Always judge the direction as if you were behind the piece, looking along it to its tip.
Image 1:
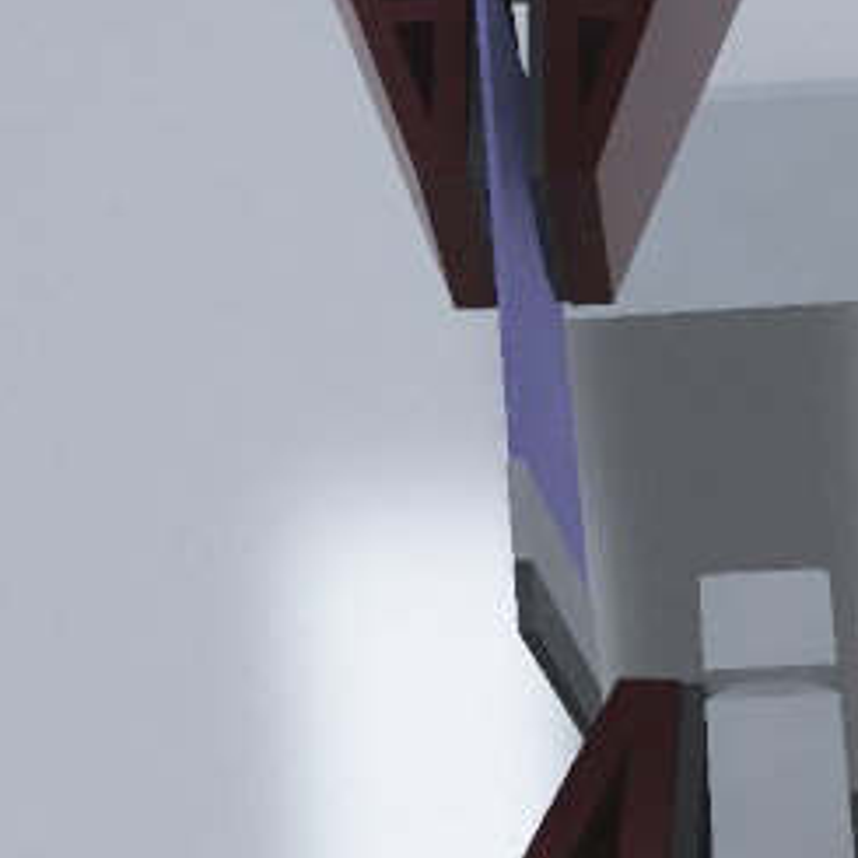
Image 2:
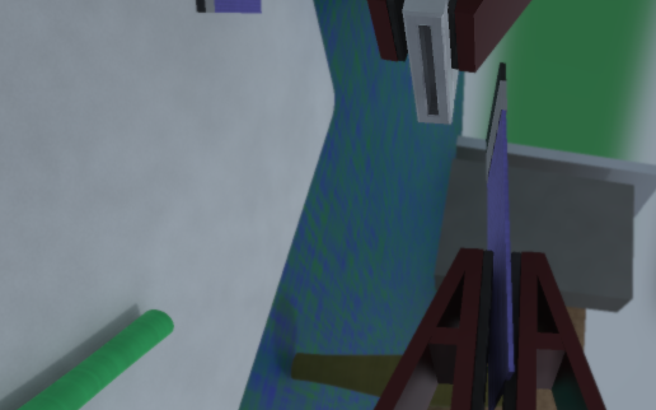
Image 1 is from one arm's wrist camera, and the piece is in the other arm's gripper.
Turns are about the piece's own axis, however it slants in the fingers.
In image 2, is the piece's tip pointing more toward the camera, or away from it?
Away

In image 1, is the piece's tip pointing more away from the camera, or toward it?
Toward

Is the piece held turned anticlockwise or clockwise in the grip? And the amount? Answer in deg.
7° clockwise

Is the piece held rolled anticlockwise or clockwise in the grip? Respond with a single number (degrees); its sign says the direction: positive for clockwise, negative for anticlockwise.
7
